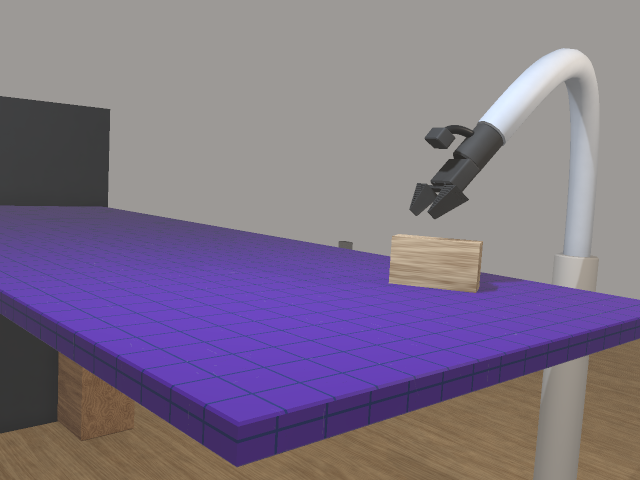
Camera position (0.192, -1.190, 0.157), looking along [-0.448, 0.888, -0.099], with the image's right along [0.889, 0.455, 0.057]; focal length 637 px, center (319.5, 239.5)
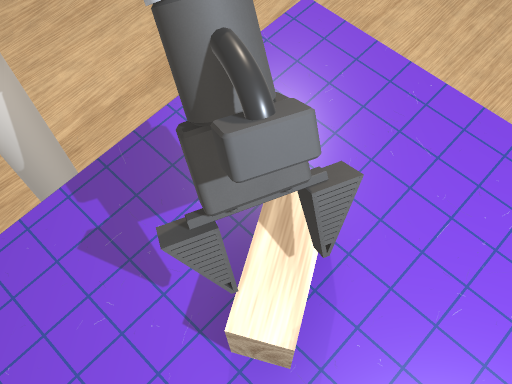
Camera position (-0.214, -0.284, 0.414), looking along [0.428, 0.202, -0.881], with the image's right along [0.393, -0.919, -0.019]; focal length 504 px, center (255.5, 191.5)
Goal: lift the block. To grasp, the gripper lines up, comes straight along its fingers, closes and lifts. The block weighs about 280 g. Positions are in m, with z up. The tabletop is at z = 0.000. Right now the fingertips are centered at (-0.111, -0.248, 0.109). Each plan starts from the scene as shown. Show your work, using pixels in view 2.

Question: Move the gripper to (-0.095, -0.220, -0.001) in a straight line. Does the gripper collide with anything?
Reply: Path of the gripper's tip: (277, 268) to (251, 283)
Height above the table: 0.109 m to -0.001 m
After 0.033 m, a finger hits the block at (301, 254).
Answer: Yes

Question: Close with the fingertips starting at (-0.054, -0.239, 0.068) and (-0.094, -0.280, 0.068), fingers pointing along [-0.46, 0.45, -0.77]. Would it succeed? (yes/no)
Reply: Open fingertips: (294, 215) and (327, 283)
Their height above the table: 0.068 m
Way in: a finger hits the block at (311, 206).
Answer: no

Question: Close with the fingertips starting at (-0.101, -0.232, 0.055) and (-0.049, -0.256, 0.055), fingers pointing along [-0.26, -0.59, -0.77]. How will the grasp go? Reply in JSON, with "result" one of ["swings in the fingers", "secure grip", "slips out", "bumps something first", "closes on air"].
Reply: Open fingertips: (261, 273) and (315, 226)
Their height above the table: 0.055 m
Way in: a finger hits the block at (293, 194).
Answer: {"result": "bumps something first"}

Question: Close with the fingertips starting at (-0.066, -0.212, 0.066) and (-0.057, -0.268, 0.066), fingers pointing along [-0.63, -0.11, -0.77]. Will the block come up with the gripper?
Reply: Open fingertips: (254, 218) and (328, 234)
Their height above the table: 0.066 m
Way in: clear.
The fingers overlap it by 0.016 m from their tips.
Width at the pads: 0.048 m
Once gripped, the pads press on it head-on.
Weight: about 280 g
Center of mass: (282, 268)
The pads can hold that.
Answer: Yes.

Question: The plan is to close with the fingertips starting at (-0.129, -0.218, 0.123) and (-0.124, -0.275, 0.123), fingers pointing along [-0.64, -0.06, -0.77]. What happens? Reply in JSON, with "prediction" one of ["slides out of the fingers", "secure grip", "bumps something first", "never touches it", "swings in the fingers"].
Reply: Open fingertips: (220, 268) and (311, 296)
Their height above the table: 0.123 m
Way in: clear.
Between the pads: nothing. They close 0.069 m to the side of it.
Answer: {"prediction": "never touches it"}

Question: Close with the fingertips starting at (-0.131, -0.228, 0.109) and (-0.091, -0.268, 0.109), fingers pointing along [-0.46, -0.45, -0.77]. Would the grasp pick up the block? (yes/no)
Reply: Open fingertips: (235, 284) and (318, 252)
Their height above the table: 0.109 m
Way in: clear.
Between the pads: nothing. They close 0.040 m short of it.
Answer: no

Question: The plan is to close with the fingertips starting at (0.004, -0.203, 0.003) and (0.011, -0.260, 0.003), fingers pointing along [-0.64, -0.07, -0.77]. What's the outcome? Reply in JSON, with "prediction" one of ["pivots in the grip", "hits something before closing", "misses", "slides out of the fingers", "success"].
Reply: Open fingertips: (277, 180) and (337, 195)
Their height above the table: 0.003 m
Way in: a finger hits the table at (279, 176).
Answer: {"prediction": "hits something before closing"}
